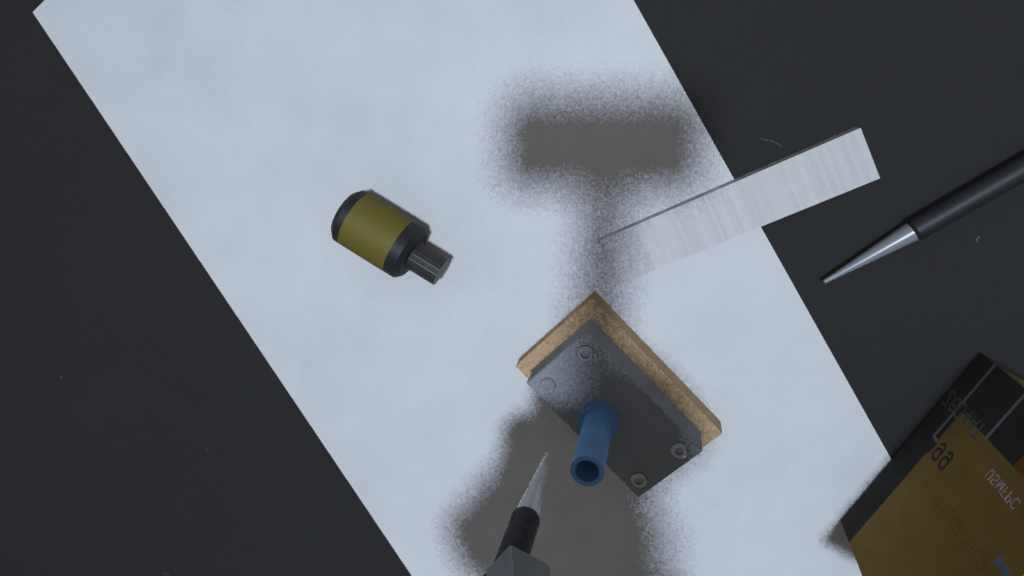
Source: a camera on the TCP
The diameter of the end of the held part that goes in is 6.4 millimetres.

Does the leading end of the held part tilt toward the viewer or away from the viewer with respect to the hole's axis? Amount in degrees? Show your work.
If it were straight, the held part would be seen about 31° from end-on
It's seen about 34° from end-on
Its rear end leans 34 - 31 = 3° away from the viewer, so its leading end points toward the viewer
So: 3° toward
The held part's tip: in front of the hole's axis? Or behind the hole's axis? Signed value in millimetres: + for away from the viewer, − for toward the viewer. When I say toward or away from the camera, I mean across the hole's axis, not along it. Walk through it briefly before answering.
Leading end at (547, 453), hole at (587, 471)
Gap along the axis ≈ 0.2 mm
Pushed straight in, it lands at (547, 453)
Its miss has a component of 4.5 px toward the viewer
Scale that way ≈ 2.95 px/mm
Offset = 4.5 / 2.95 = 1.5 mm
So: -1.5
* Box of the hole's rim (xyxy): [575, 460, 599, 482]
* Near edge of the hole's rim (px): (590, 461)
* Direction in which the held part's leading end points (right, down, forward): [0.23, -0.31, 0.92]
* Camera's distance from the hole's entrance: 20.7 cm
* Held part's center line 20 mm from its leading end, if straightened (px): (534, 490)
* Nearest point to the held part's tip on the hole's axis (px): (586, 471)
